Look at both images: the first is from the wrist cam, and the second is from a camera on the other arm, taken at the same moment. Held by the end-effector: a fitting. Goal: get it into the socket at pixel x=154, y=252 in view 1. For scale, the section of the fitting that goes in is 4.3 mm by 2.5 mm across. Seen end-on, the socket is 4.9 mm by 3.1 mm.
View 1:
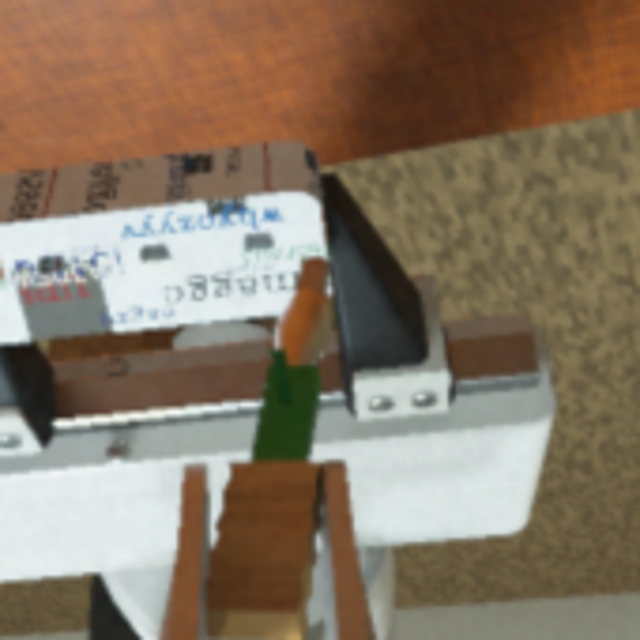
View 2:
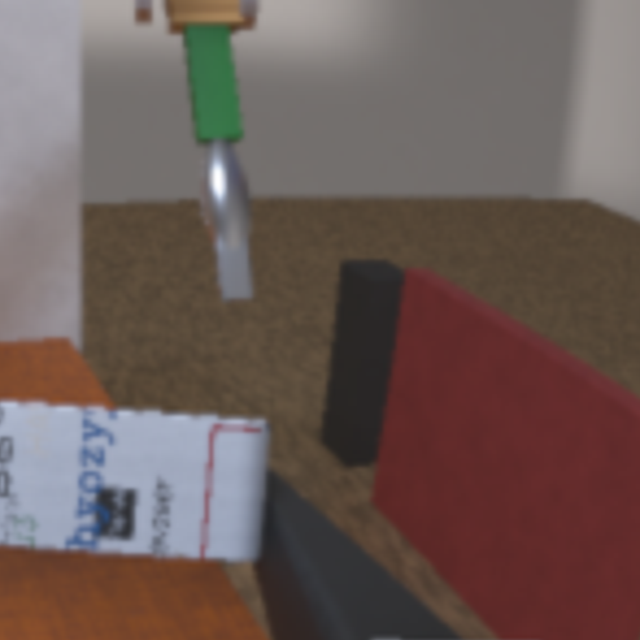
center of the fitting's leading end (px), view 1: (314, 264)
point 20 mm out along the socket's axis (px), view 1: (146, 331)
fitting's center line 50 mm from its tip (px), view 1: (264, 554)
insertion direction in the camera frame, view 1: [0.00, -0.60, 0.80]
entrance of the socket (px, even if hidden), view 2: (54, 410)
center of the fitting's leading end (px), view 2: (235, 299)
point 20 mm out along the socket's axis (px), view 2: (65, 255)
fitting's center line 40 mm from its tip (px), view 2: (204, 22)
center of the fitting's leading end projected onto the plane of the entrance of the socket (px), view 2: (228, 424)
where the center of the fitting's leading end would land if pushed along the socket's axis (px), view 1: (308, 199)

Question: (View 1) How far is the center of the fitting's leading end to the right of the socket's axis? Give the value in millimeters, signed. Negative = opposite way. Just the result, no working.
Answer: +22.4

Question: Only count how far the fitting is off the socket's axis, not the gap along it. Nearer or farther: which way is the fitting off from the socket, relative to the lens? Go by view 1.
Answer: Nearer

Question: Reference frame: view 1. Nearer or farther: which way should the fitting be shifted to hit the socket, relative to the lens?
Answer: Farther

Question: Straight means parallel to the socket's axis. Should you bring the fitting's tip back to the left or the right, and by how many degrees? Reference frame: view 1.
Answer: The left, 8°

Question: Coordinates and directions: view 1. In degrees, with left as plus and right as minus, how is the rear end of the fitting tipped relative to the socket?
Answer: +8°

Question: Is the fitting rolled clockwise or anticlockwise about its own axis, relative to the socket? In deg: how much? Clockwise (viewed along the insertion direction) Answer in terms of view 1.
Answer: Unclear from this view: somewhere between 31° clockwise and 5° anticlockwise. A closer look or another angle would help.

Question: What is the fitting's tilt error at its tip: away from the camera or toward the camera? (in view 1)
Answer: The tip is off by 5° toward the camera.

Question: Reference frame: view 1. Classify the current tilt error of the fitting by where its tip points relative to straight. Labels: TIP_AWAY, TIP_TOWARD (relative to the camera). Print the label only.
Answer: TIP_TOWARD

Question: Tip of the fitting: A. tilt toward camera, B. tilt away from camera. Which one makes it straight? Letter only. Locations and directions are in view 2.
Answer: A
